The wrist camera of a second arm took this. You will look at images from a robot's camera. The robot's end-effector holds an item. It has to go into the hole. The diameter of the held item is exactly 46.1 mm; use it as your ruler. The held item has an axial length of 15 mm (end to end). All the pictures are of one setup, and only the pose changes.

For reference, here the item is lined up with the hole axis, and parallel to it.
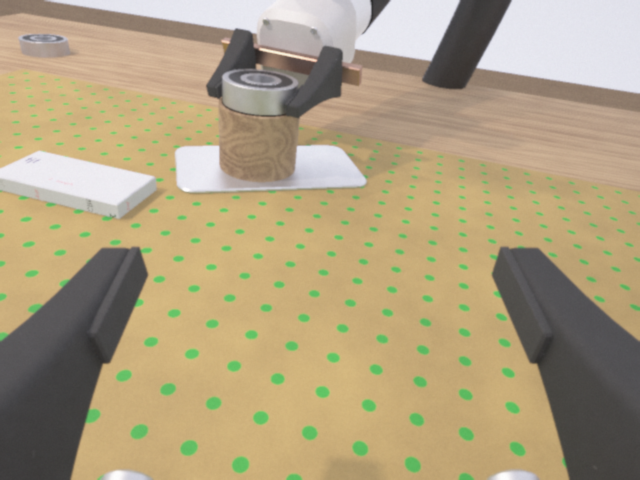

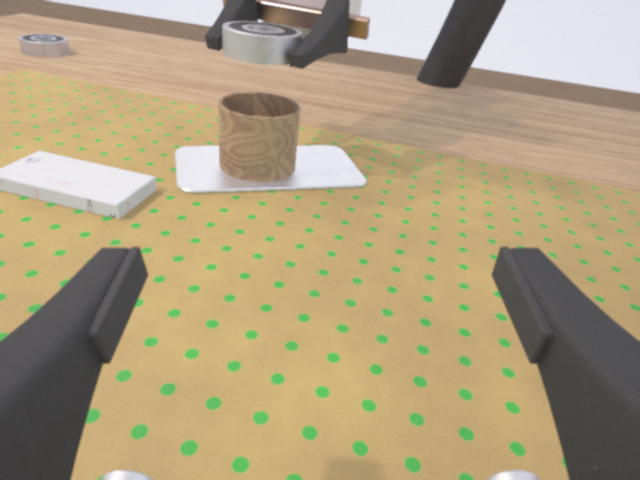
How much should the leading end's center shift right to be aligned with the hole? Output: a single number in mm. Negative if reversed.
-0.1
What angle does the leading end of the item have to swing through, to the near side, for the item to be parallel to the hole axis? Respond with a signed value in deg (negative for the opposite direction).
0

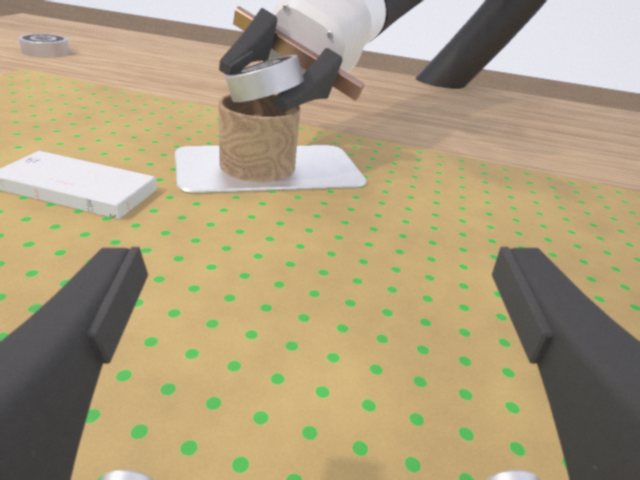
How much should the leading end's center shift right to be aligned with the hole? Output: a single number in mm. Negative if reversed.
-4.6
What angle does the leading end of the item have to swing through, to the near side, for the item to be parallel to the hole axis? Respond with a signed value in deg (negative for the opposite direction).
-8

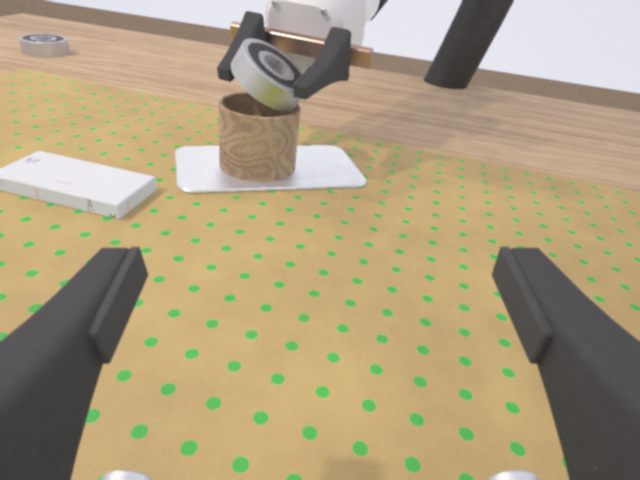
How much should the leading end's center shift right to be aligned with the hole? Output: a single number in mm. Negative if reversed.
-2.2
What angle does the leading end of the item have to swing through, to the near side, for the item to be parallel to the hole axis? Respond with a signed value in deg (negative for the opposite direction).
13
